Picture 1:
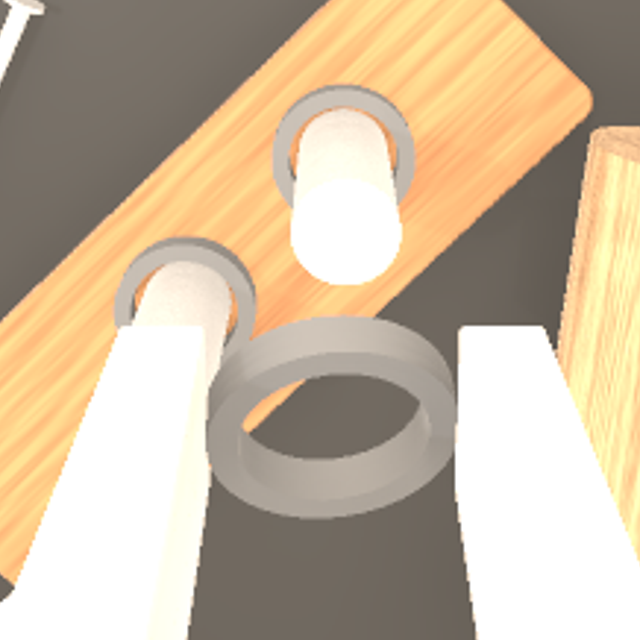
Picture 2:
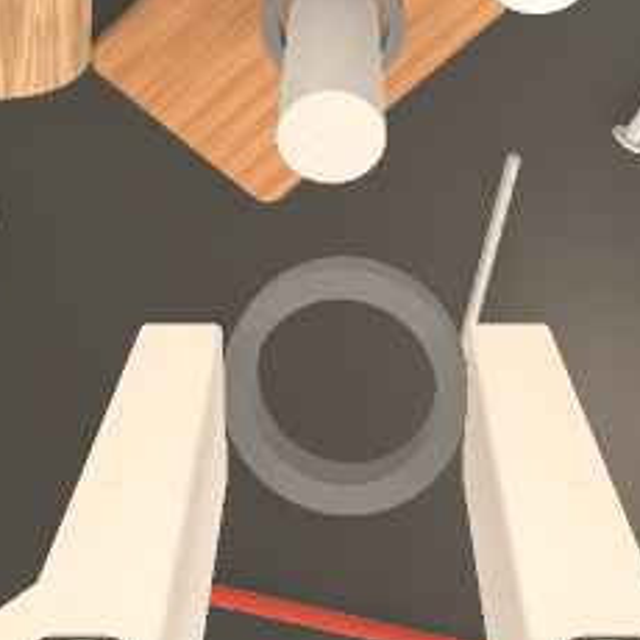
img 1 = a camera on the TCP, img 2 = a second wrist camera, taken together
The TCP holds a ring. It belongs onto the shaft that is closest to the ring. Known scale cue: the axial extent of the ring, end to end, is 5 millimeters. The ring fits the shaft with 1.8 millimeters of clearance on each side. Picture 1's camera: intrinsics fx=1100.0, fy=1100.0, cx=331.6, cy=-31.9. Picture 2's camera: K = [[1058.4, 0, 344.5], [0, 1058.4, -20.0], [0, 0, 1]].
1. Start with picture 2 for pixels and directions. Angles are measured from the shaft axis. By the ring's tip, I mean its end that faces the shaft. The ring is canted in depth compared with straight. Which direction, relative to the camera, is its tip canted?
Away from the camera
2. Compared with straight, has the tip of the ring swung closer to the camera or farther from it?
farther
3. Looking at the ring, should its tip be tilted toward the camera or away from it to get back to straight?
toward
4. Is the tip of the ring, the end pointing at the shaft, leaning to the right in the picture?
Yes
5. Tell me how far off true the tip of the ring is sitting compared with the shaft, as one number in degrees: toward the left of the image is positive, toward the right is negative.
-5.5°
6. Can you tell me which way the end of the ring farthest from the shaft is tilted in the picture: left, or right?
Left
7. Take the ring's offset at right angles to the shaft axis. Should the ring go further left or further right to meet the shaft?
left
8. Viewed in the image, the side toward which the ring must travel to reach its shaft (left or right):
Left
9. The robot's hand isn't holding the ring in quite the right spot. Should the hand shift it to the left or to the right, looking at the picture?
It should shift it to the left.
